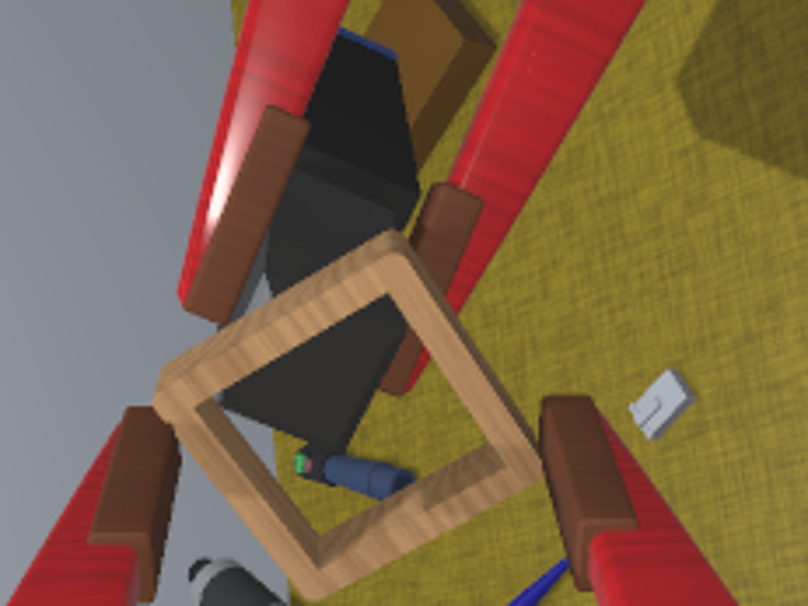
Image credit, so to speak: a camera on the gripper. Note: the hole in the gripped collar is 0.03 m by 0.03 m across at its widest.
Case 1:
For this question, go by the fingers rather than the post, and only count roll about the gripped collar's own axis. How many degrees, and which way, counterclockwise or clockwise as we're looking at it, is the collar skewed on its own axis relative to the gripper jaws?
31 degrees counterclockwise

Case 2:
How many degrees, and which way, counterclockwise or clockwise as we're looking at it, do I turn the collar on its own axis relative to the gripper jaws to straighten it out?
31 degrees clockwise

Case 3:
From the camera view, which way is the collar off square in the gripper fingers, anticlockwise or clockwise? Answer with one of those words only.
anticlockwise

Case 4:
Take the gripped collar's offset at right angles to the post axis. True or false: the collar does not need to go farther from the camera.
True

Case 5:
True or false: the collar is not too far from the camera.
False

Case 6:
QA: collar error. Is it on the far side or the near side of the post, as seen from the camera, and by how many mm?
Far side, 4.4 mm

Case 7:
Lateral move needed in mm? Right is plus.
-6.4 mm

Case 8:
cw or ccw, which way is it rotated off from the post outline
cw
